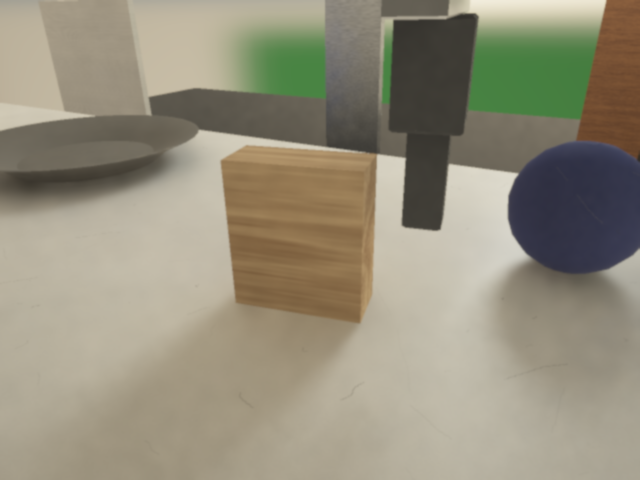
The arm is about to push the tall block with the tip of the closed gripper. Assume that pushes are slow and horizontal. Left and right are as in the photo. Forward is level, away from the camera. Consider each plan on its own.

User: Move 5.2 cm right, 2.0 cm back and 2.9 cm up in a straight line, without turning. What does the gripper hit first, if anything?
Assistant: Nothing

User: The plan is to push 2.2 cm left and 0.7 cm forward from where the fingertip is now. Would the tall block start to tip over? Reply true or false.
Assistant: false

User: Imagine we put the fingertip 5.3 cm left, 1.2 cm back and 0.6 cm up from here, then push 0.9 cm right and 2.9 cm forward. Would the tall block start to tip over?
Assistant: Yes.

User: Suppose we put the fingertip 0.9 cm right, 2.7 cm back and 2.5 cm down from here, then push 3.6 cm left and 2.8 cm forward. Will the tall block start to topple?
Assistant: No.

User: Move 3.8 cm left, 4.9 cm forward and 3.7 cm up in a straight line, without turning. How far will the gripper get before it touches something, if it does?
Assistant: About 1.8 cm
